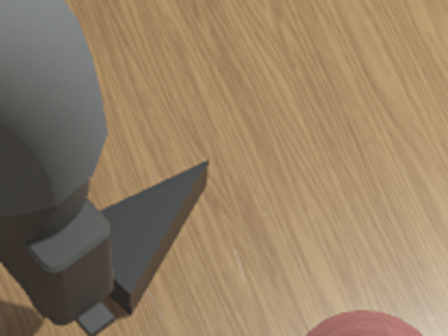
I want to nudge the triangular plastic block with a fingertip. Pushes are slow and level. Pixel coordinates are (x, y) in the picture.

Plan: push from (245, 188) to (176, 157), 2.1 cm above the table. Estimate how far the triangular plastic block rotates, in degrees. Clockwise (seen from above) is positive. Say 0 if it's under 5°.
-24
